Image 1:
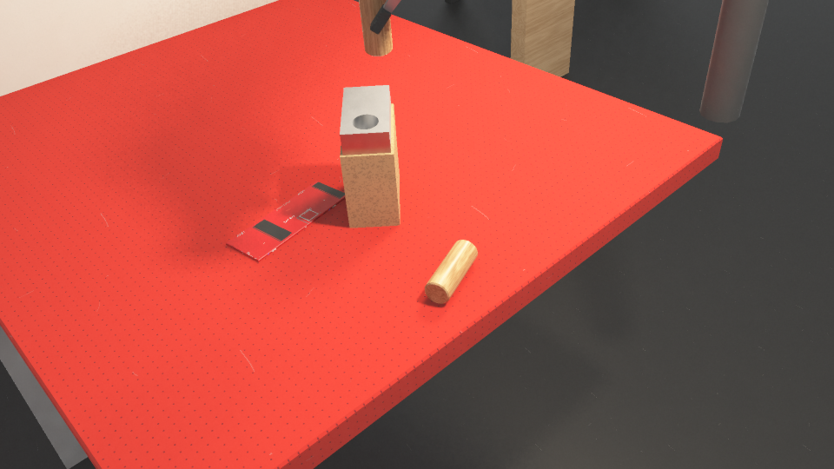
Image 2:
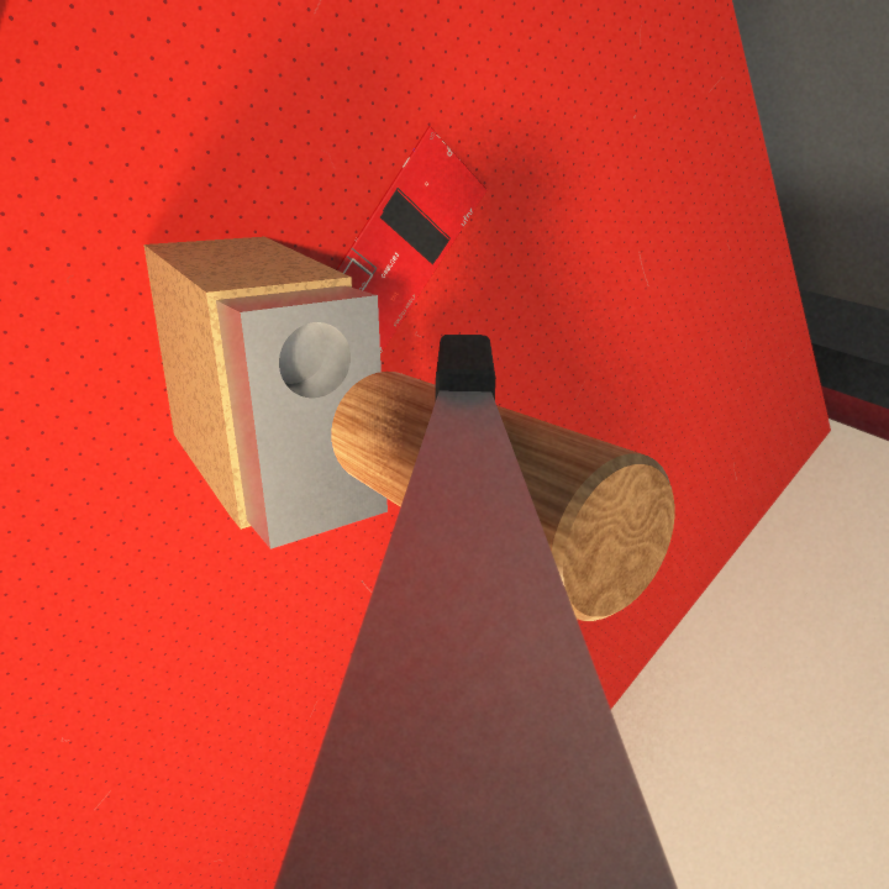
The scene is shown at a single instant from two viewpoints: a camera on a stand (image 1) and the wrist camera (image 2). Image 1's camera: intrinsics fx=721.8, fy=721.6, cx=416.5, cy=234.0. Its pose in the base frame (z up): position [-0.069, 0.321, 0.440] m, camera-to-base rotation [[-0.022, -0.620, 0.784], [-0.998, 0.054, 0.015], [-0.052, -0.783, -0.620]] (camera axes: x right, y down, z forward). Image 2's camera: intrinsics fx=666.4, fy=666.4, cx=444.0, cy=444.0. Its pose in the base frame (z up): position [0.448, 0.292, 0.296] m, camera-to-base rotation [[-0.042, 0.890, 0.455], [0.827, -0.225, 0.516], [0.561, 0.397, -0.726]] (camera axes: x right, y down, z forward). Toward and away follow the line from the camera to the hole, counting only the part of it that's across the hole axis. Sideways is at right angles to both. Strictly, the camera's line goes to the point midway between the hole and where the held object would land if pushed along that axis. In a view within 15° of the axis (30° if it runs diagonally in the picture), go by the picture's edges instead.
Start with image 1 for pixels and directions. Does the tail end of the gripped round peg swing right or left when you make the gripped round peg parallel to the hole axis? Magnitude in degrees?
0.6° right

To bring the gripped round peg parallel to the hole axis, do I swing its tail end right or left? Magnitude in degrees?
0.6° right

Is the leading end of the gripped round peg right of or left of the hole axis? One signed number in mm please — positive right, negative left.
18.6

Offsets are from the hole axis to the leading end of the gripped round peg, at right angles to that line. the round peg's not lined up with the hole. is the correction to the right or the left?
to the left

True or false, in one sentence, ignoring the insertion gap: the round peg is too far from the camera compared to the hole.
False, it is not too far from the camera.

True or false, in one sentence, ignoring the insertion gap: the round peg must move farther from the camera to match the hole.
True, it must move farther from the camera.

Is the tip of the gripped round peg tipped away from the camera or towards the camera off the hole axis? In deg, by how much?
3.6° away
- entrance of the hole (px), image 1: (365, 121)
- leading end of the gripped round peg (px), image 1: (378, 49)
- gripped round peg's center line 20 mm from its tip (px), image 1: (376, 28)
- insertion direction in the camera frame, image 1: [0.05, 0.72, 0.69]
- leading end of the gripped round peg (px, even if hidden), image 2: (381, 426)
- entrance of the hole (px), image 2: (315, 360)
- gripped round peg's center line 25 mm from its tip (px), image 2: (449, 459)
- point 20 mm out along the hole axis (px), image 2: (344, 375)
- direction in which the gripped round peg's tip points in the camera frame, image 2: [-0.57, -0.26, 0.78]
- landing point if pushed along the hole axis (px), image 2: (254, 350)
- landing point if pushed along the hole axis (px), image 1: (386, 124)

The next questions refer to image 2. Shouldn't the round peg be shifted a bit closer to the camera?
No
